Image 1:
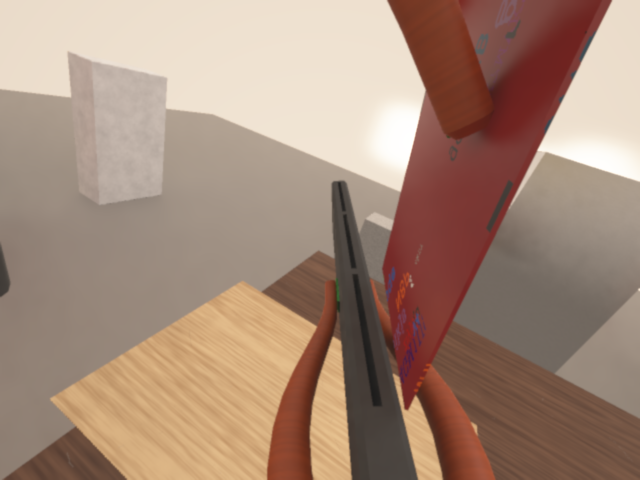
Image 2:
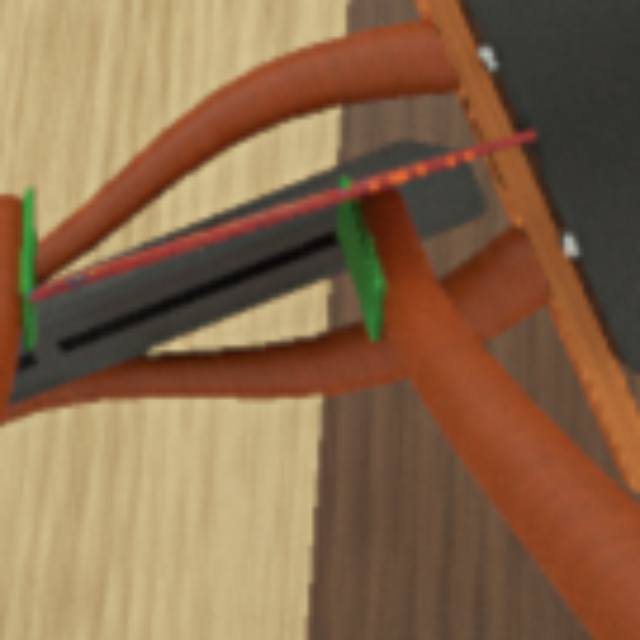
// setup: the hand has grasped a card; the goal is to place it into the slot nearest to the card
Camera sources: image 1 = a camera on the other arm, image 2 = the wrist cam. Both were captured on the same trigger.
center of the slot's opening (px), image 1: (363, 323)
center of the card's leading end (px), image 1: (391, 322)
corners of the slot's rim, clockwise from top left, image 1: (352, 274), (357, 274), (382, 406), (372, 406)
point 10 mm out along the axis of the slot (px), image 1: (364, 301)
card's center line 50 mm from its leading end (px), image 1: (437, 177)
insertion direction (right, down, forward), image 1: [0.04, 0.86, 0.50]
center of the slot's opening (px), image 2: (214, 286)
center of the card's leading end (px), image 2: (209, 232)
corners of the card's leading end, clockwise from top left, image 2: (59, 278), (357, 182), (359, 187), (61, 283)
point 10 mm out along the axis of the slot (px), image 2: (218, 295)
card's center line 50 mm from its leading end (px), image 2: (243, 224)
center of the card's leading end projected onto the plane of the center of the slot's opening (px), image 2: (208, 230)
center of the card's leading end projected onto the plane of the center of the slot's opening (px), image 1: (391, 329)
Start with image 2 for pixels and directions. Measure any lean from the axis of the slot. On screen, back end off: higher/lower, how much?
Higher, 7.3°
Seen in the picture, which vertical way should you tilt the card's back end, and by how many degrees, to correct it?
Down, 7.3°
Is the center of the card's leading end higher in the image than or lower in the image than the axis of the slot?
higher
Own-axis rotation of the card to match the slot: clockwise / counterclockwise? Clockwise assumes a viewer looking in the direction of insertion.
counterclockwise
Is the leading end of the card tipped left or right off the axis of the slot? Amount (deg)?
left, 1.9°
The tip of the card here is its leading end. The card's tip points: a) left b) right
a
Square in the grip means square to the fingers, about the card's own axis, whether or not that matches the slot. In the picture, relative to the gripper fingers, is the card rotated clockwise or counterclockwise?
It's rotated counterclockwise.
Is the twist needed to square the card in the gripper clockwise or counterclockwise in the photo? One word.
clockwise
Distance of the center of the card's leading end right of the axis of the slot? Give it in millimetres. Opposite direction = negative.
-0.8
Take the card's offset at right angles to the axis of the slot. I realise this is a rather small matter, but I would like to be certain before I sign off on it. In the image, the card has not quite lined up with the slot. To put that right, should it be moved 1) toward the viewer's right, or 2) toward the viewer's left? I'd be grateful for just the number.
1
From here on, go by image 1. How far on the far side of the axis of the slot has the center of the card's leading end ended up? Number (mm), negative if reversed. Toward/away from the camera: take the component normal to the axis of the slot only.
-0.6
